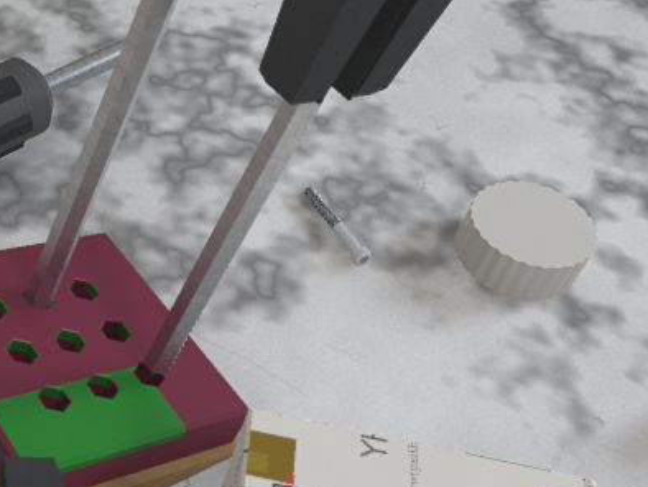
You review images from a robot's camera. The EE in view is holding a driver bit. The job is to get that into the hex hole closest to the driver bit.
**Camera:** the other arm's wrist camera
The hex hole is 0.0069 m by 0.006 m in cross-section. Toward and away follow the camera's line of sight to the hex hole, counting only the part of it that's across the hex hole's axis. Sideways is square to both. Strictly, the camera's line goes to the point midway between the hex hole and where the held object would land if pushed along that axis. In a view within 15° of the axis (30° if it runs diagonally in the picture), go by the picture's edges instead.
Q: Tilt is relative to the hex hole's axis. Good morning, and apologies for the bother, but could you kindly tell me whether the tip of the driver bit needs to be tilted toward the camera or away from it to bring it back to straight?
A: Toward
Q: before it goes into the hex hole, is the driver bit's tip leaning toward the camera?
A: no
